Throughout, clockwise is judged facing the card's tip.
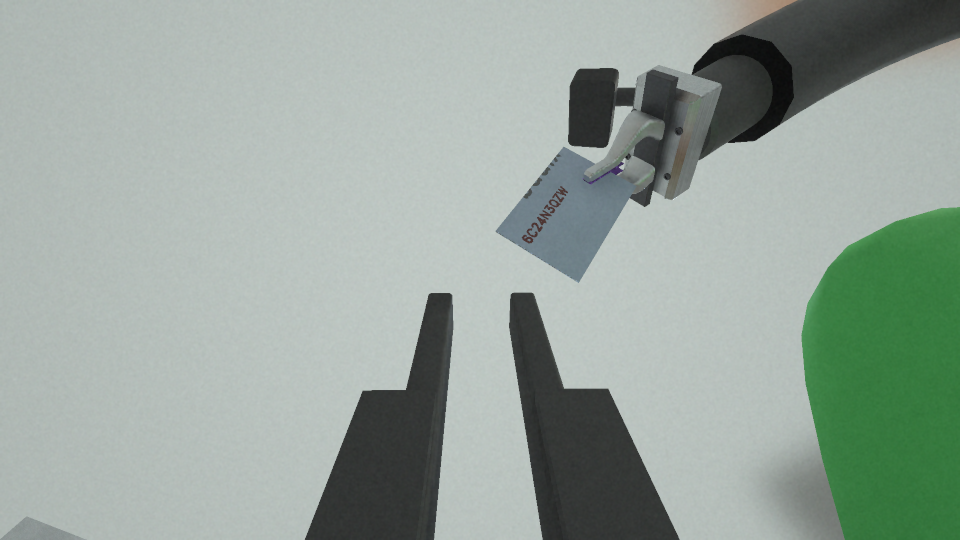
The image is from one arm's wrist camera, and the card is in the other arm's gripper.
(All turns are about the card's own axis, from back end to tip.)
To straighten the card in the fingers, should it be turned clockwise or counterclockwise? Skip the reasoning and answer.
Counterclockwise
